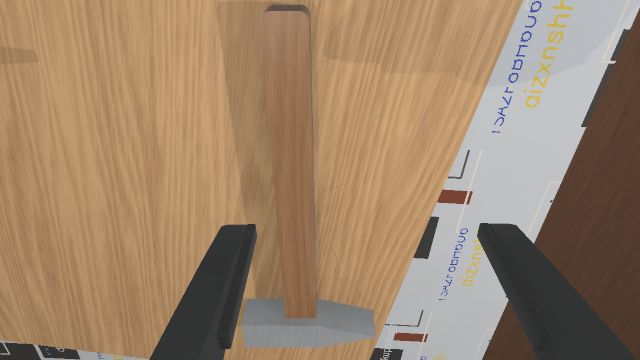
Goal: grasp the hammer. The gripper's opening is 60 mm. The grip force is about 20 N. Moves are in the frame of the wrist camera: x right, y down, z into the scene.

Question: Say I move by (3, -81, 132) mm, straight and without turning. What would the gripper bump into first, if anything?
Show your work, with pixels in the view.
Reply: Path of the gripper's tip: (366, 229) to (345, 67)
Height above the table: 148 mm to -6 mm
After 128 mm, a finger hits the hammer at (291, 78).
Answer: The hammer

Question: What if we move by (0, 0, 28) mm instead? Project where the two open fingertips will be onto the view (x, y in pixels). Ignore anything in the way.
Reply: (269, 219) and (445, 218)
